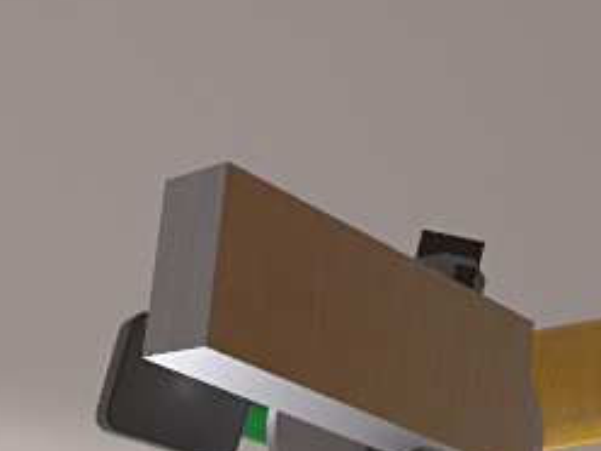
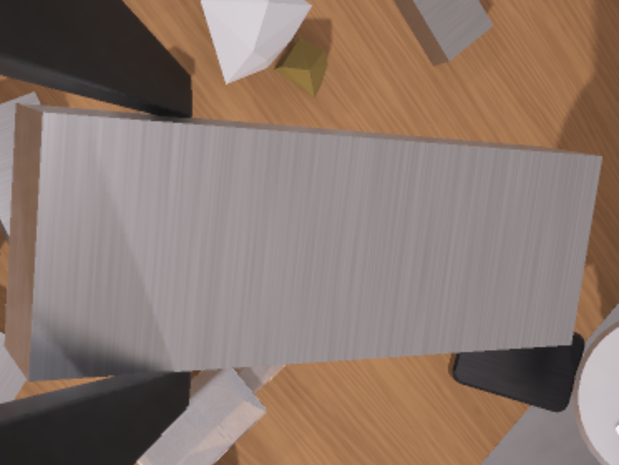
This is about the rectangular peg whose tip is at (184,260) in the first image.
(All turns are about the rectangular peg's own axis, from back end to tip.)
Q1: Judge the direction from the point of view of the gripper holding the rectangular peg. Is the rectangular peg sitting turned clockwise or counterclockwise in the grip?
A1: clockwise

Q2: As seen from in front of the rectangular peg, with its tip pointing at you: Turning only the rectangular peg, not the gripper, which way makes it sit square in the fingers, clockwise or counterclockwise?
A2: clockwise

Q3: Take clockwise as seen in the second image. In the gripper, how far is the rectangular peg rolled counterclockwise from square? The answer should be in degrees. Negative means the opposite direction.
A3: -11
